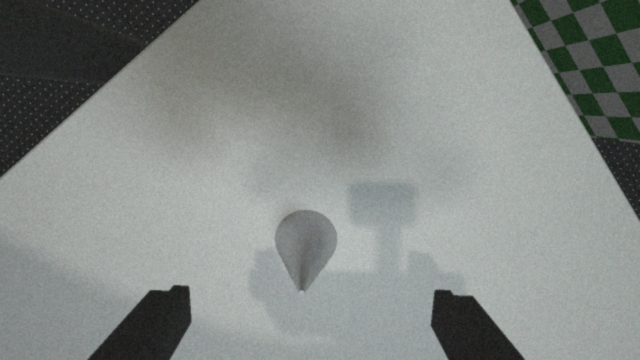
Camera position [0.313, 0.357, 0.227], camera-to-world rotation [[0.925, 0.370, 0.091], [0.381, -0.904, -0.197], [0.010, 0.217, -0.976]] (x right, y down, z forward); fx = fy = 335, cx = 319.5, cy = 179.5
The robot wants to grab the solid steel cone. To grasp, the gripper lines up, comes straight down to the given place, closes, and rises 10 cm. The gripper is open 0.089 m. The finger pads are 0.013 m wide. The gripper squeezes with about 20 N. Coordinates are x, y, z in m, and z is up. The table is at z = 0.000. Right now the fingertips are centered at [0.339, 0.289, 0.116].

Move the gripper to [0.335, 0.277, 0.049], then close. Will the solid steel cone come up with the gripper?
No

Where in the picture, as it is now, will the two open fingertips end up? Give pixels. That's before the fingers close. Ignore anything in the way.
[219, 250] and [375, 253]

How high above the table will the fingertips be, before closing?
0.049 m
